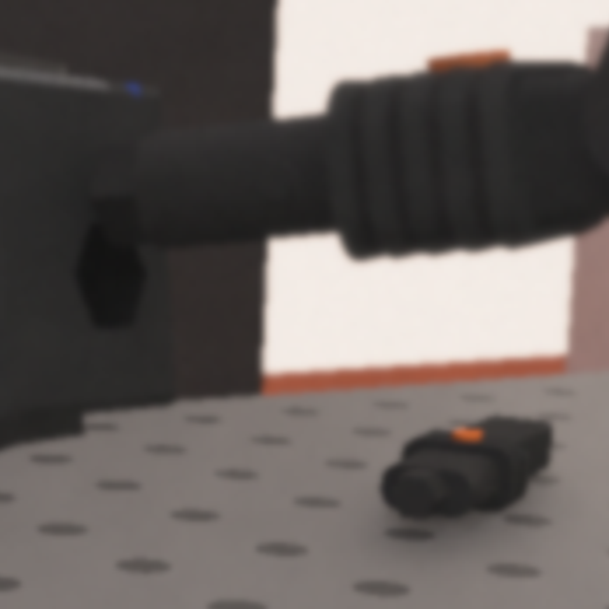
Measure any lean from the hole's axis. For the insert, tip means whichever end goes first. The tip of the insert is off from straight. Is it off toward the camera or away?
toward
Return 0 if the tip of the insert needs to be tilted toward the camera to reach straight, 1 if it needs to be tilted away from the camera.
1
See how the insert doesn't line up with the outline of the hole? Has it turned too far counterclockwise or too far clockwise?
counterclockwise
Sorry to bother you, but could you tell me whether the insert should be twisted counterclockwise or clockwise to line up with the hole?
Clockwise
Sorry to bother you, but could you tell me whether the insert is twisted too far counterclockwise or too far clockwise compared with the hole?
Counterclockwise
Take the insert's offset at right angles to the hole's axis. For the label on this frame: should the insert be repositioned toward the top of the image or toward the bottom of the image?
Bottom
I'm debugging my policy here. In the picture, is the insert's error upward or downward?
Upward
